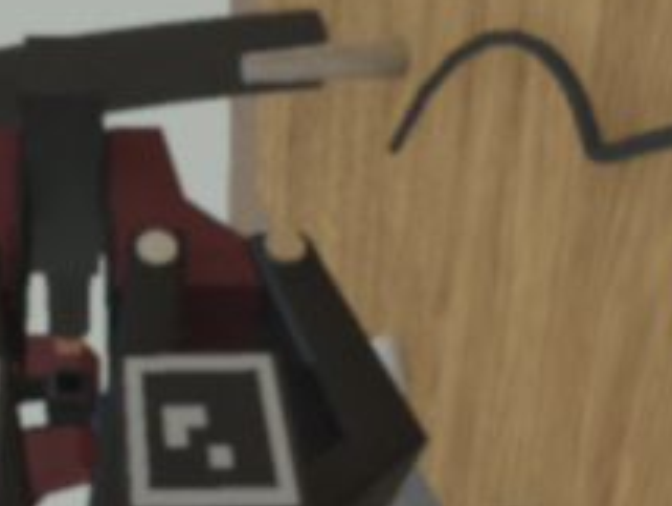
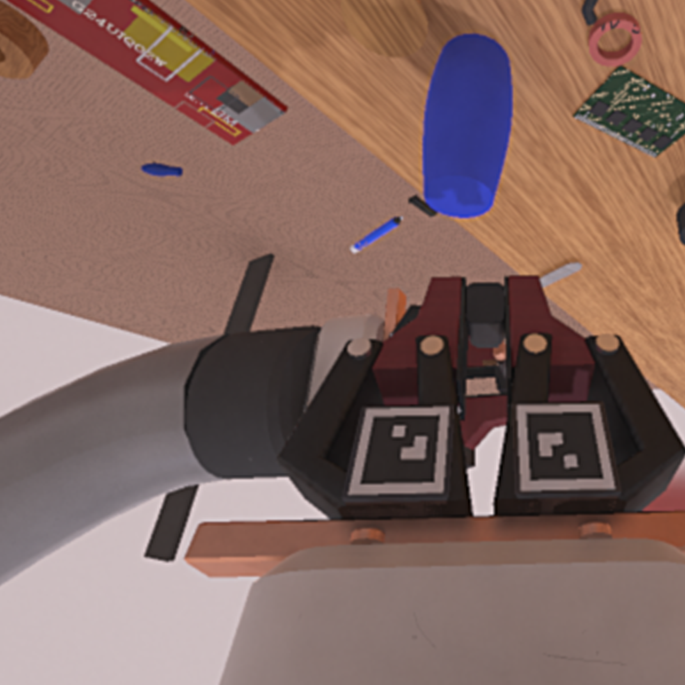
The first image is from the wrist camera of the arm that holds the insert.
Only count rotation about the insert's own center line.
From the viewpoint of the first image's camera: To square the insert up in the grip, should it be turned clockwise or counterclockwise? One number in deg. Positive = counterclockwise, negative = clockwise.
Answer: 2
